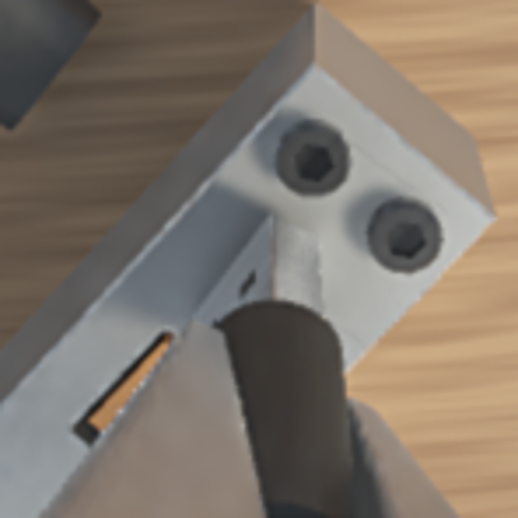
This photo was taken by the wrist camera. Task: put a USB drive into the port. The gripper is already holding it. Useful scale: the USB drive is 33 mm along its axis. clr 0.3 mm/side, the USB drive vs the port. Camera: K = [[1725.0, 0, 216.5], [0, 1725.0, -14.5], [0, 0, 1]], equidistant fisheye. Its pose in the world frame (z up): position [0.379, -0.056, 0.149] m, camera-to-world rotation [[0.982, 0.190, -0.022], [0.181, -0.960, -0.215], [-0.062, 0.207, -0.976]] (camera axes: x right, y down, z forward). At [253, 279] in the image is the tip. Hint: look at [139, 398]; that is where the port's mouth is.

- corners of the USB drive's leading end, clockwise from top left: [270, 211], [320, 237], [236, 344], [188, 320]
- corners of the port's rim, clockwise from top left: [165, 326], [213, 365], [115, 466], [67, 429]
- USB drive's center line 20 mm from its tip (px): [256, 443]
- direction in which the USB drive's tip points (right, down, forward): [0.01, -0.41, 0.91]
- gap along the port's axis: 1 mm
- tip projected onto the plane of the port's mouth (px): [254, 273]
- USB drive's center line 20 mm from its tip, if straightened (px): [240, 389]
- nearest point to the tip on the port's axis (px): [138, 405]
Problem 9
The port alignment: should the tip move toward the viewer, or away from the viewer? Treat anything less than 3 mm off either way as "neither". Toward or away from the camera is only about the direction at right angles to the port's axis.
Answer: away
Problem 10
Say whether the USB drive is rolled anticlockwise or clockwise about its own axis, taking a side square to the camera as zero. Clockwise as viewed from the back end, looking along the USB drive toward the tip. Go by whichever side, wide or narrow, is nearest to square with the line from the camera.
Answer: clockwise
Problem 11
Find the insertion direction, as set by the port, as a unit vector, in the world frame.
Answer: [0.00, 0.00, -1.00]
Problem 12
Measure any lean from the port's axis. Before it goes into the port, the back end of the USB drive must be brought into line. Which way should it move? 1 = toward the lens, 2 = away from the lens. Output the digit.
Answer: 1
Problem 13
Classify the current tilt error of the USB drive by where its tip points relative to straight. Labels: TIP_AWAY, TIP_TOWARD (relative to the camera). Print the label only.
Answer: TIP_TOWARD
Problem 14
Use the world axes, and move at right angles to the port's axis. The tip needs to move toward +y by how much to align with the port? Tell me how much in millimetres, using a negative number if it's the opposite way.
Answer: -13
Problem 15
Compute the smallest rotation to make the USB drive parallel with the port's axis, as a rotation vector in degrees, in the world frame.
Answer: [-12, -5, 0]
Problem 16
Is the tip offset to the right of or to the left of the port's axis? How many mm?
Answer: right, 7 mm
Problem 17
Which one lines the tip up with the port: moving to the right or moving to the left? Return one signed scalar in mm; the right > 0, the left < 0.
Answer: -7
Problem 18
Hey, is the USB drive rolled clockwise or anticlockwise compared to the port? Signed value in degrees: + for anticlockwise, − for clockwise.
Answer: 8
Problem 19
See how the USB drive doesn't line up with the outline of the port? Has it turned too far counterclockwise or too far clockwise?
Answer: counterclockwise
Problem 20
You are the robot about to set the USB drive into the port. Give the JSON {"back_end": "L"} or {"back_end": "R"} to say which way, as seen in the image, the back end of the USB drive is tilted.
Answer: {"back_end": "R"}
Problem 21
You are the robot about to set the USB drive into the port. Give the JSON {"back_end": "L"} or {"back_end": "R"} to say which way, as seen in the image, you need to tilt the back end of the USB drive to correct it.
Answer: {"back_end": "L"}
